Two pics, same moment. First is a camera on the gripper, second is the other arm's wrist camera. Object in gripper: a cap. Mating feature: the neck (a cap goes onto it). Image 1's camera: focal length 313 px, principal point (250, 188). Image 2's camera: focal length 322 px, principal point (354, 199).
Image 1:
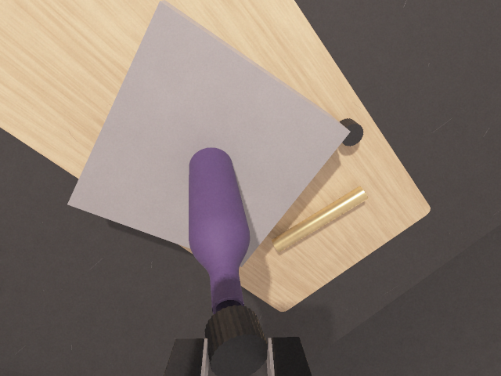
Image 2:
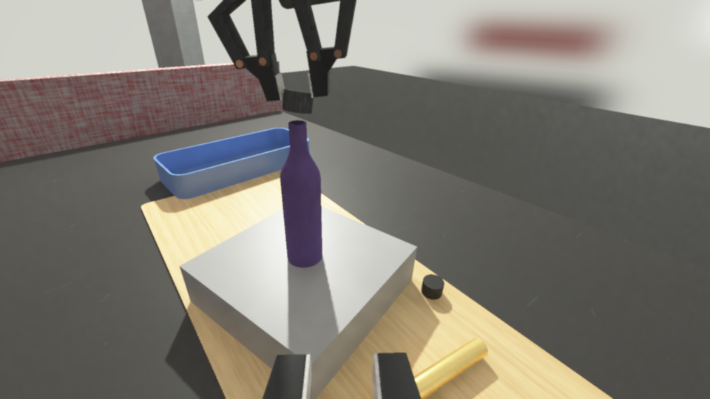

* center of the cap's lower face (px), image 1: (231, 327)
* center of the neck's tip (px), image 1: (228, 308)
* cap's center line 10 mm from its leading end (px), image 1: (237, 349)
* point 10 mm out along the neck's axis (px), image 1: (231, 332)
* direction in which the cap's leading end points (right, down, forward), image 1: [-0.27, -0.36, 0.89]
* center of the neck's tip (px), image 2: (297, 122)
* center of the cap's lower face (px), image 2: (297, 111)
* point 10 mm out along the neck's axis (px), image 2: (296, 108)
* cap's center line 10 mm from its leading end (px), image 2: (298, 96)
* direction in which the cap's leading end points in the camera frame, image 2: [-0.14, 0.92, 0.35]
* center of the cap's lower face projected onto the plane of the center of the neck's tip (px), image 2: (297, 122)
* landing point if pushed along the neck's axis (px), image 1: (229, 308)
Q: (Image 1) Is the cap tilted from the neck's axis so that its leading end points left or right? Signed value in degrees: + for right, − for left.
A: -7
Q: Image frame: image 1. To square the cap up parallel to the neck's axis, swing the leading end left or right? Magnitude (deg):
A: 7 deg right
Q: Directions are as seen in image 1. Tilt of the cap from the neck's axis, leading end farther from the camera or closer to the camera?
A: farther
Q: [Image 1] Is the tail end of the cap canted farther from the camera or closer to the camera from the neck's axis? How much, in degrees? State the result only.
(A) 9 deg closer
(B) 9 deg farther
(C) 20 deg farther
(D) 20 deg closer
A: A
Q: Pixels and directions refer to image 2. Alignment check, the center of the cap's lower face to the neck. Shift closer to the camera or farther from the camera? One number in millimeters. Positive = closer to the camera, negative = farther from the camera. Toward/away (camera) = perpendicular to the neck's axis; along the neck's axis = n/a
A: 0
